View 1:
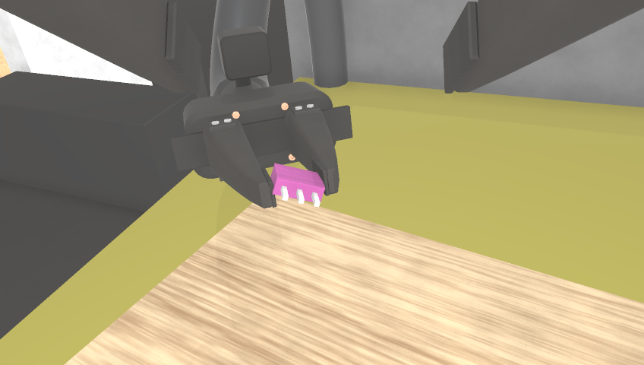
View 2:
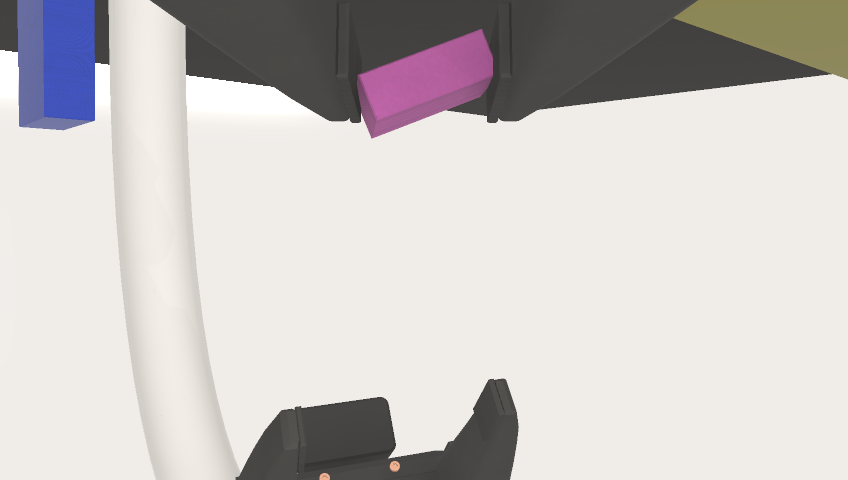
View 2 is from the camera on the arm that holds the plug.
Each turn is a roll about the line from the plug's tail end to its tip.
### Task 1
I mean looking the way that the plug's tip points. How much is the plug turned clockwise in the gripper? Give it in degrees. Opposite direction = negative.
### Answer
-22.5
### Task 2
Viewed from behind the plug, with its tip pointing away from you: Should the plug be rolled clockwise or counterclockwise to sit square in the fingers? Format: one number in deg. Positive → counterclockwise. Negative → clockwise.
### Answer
-22.5
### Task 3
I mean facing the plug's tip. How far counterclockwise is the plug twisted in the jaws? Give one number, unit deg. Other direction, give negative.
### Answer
-22.5
